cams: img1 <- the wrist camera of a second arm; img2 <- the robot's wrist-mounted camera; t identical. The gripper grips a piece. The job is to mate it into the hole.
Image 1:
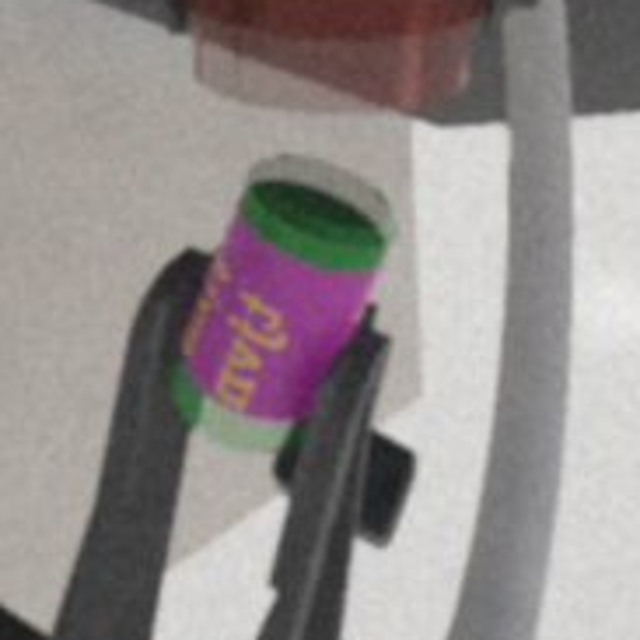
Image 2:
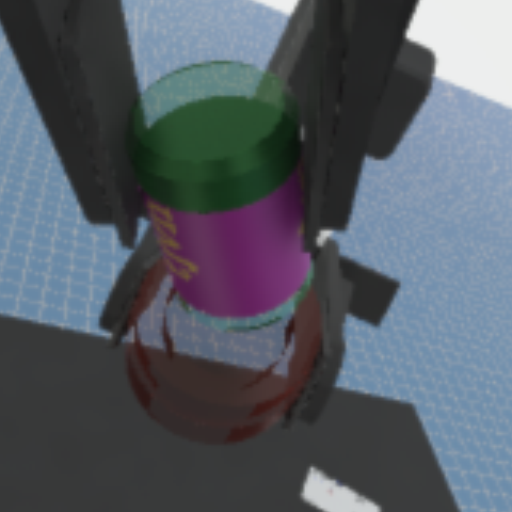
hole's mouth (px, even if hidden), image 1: (331, 68)
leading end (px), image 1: (328, 189)
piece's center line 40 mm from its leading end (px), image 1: (244, 391)
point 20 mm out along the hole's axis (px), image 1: (327, 189)
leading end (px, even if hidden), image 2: (244, 278)
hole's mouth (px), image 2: (231, 313)
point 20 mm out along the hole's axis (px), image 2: (247, 269)
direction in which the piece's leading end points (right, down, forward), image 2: [0.11, 0.65, 0.75]
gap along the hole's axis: 21 mm
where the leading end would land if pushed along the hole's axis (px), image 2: (226, 324)
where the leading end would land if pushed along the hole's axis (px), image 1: (333, 62)

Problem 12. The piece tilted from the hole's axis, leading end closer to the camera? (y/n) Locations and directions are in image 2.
yes

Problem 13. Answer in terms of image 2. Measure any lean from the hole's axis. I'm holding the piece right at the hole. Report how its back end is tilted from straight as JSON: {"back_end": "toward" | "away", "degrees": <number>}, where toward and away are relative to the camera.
{"back_end": "away", "degrees": 2}

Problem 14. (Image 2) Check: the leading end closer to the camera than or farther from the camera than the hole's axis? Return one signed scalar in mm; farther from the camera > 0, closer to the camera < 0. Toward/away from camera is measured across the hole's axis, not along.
-3

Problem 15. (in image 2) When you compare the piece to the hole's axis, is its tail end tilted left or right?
left
